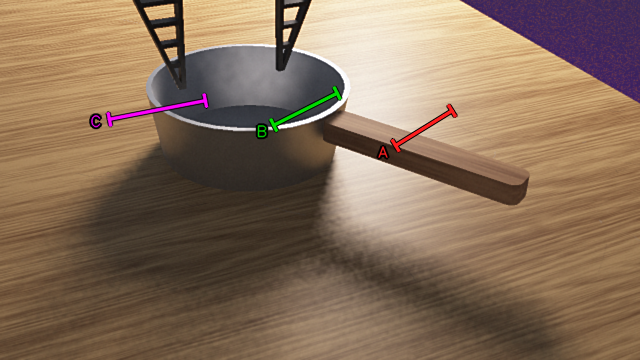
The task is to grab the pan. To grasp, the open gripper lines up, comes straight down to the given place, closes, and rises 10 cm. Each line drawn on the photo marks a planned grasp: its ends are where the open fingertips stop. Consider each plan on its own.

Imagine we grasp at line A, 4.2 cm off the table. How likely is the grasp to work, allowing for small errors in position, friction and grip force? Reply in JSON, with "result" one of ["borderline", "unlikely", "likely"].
{"result": "unlikely"}

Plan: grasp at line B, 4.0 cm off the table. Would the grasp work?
No.
